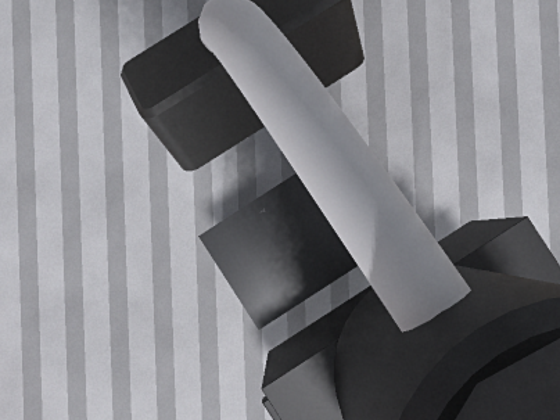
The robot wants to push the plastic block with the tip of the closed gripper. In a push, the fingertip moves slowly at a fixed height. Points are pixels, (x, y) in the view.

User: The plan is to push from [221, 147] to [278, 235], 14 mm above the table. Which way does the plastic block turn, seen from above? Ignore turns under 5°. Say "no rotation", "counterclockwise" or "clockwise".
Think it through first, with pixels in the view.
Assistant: In the view, it goes mostly down.
The center of mass is at [284, 246].
The push's line passes through the center of mass.
Pushing down, through the center of mass, slides it with almost no turn.
Answer: no rotation
